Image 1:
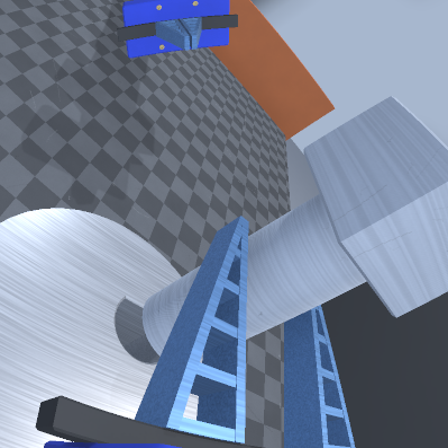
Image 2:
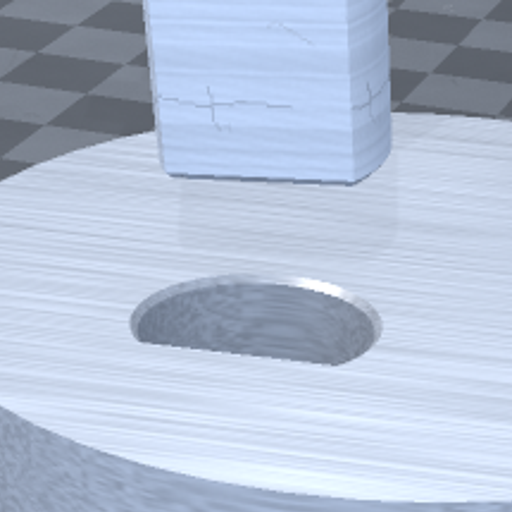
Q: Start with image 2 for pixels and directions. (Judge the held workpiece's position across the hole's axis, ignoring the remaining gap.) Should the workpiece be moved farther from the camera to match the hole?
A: No

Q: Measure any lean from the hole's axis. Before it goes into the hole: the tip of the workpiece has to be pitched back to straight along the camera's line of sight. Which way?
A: Toward the lens

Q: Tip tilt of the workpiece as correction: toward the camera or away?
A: As correction, the tip should be tilted 3° toward the camera.

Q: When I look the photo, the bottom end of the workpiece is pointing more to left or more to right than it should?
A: right

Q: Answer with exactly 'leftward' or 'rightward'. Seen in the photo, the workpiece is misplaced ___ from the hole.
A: rightward

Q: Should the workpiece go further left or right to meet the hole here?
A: left
